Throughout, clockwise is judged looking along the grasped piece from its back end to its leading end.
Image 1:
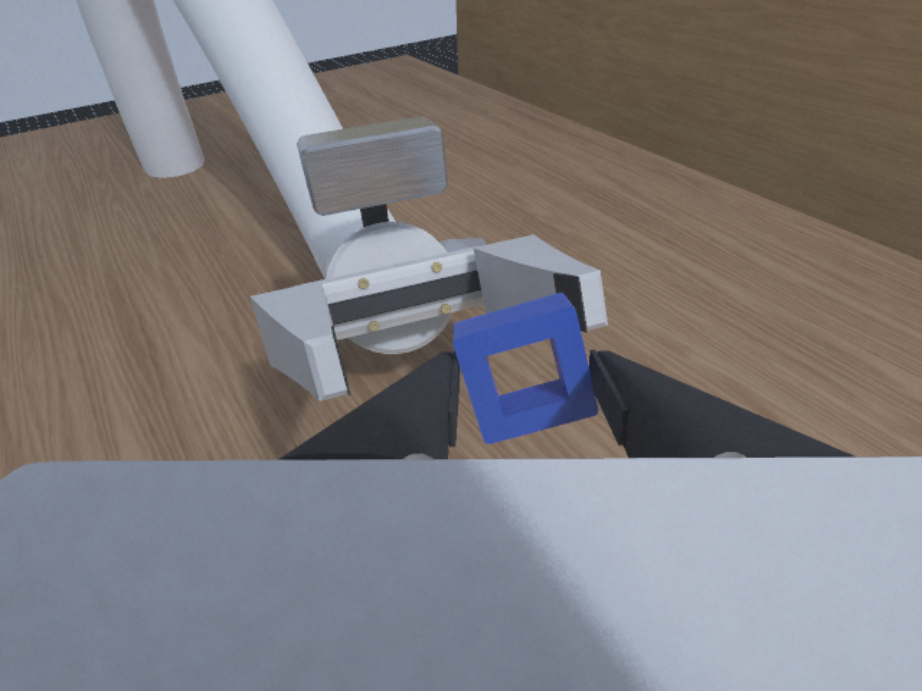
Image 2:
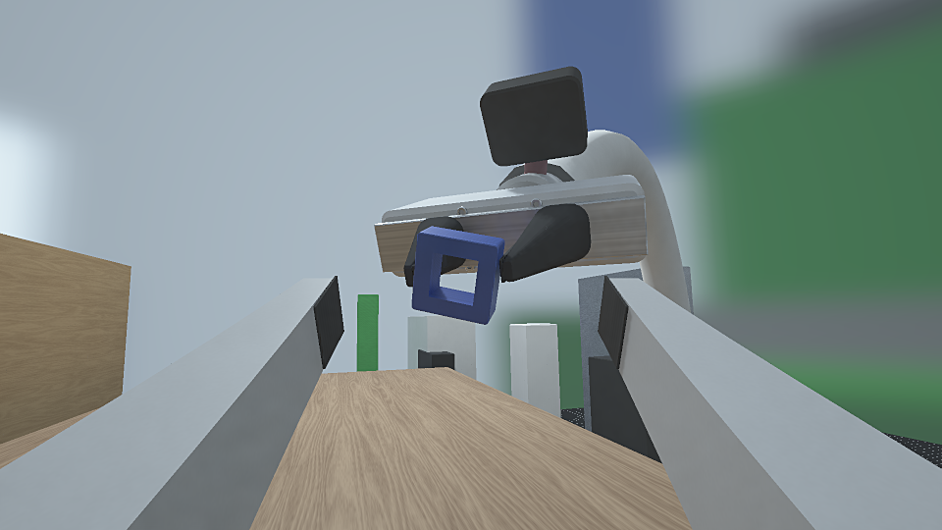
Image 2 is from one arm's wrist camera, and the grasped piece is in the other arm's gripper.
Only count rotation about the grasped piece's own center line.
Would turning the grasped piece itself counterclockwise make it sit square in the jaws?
No
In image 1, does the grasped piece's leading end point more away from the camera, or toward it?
Away
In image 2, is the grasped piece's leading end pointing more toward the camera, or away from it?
Toward
